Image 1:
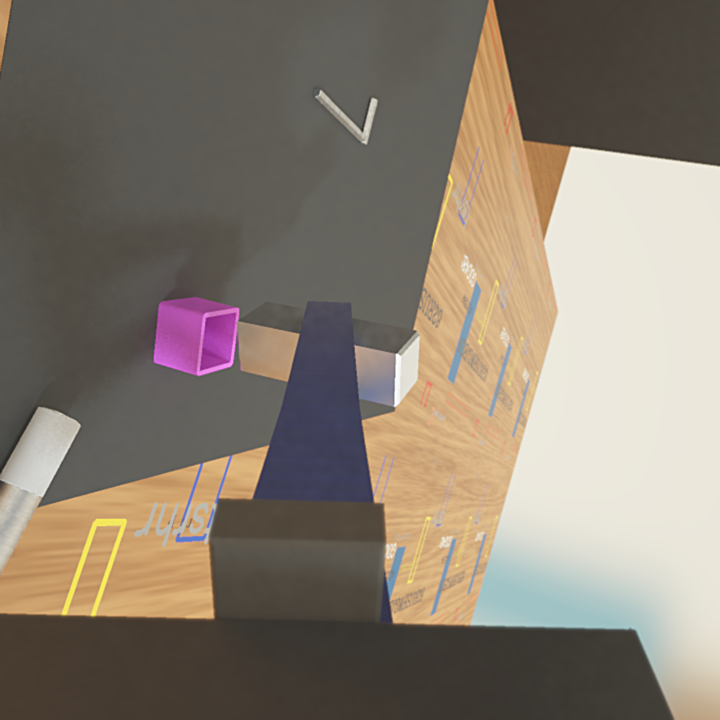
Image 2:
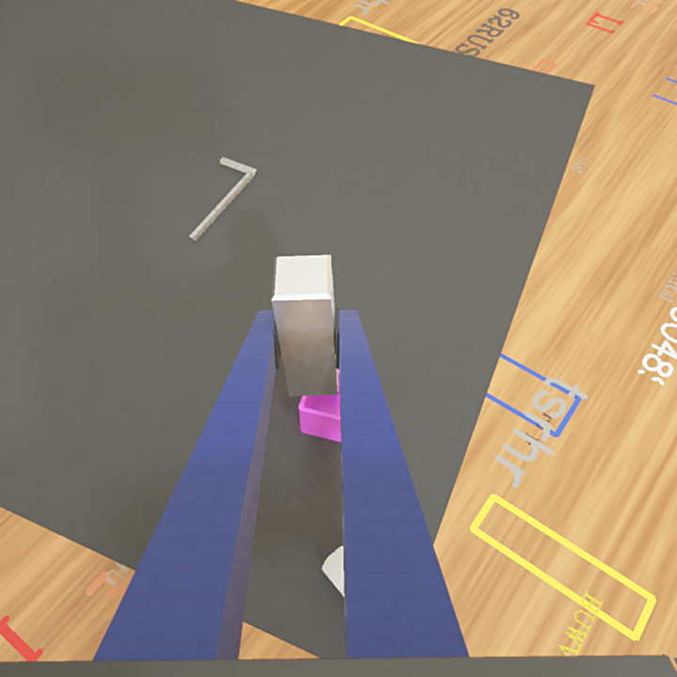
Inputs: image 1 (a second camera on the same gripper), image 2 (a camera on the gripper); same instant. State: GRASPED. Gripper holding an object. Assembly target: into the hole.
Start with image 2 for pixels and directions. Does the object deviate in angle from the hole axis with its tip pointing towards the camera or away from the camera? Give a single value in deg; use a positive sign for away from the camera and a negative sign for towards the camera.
-1
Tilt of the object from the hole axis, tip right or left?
right
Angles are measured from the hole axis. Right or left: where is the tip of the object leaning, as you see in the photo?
right
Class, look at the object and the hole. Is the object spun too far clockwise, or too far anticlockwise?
anticlockwise
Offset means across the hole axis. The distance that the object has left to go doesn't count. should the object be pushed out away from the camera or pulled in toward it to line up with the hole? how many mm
pushed out away from the camera, 1.4 mm
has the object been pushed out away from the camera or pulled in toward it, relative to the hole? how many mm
pulled in toward the camera, 1.4 mm
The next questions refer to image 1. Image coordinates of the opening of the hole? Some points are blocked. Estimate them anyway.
(218, 340)
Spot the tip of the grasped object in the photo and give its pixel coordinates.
(251, 334)
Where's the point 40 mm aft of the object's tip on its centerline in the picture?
(383, 363)
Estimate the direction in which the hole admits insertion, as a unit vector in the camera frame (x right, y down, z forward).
[-0.90, -0.24, 0.36]
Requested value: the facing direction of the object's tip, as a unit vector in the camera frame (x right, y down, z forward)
[-0.91, -0.20, 0.36]
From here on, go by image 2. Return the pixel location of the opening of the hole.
(332, 392)
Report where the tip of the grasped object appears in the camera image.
(314, 376)
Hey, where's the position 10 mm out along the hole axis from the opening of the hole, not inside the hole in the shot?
(332, 376)
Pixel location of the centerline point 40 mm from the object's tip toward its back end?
(304, 293)
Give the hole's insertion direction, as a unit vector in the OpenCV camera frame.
[0.00, 0.58, 0.81]
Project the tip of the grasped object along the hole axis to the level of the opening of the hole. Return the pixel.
(315, 397)
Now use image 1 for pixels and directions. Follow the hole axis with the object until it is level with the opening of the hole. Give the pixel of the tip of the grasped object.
(214, 325)
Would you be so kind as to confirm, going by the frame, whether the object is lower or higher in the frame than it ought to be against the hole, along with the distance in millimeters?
Higher, 4.1 mm
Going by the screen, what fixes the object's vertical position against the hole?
Bring it lower
